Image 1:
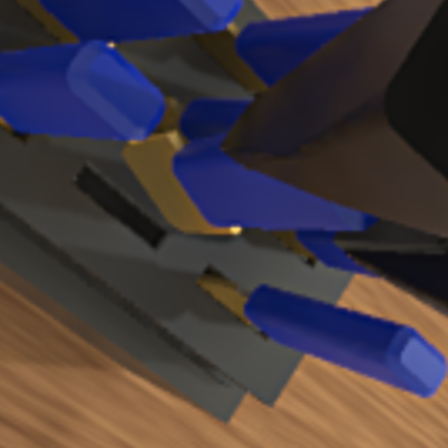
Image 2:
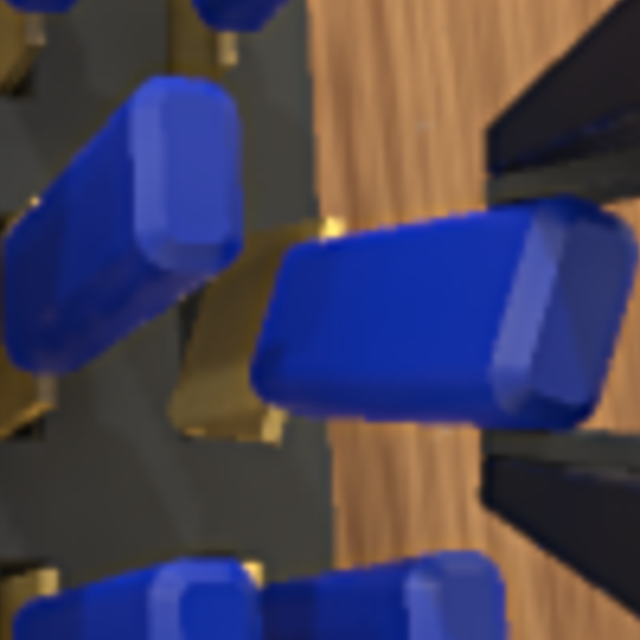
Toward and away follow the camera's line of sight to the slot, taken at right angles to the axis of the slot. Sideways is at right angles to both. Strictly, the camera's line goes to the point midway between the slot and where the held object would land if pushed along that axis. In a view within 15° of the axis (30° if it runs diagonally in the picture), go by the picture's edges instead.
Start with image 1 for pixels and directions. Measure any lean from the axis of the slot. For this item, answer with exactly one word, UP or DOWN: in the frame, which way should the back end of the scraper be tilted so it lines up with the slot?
DOWN
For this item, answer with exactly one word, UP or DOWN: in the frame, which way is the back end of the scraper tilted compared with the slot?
UP
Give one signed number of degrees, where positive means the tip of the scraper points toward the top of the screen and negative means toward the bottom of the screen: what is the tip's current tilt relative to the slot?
-4
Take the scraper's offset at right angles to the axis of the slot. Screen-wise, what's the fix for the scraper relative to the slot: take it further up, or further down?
Take it further down on the screen.
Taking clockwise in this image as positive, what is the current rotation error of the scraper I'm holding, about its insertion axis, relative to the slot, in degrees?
+17°
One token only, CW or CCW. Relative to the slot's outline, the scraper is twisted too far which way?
CW
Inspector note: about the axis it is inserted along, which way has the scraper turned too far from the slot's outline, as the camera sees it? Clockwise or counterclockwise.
clockwise
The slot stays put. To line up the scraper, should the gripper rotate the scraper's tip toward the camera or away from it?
Rotate the tip 9° toward the camera.
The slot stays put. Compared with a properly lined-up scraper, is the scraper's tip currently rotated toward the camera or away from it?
The tip is rotated 9° away from the camera.
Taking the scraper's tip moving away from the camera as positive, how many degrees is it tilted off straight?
9°
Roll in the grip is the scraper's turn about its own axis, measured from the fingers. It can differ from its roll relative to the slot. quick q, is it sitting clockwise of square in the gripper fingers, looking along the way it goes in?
yes
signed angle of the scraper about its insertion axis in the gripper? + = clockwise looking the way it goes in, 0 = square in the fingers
+17°
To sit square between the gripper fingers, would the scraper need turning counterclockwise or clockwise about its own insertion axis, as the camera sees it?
Counterclockwise
